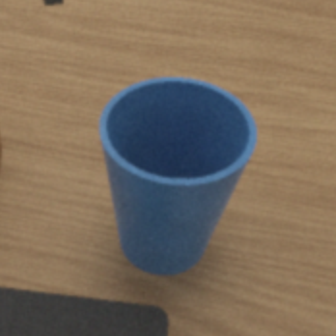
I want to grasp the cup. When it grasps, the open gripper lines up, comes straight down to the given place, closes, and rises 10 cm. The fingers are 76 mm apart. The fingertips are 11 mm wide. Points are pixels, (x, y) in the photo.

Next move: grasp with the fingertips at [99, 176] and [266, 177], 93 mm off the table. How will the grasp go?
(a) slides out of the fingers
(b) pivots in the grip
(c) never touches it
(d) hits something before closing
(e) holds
a
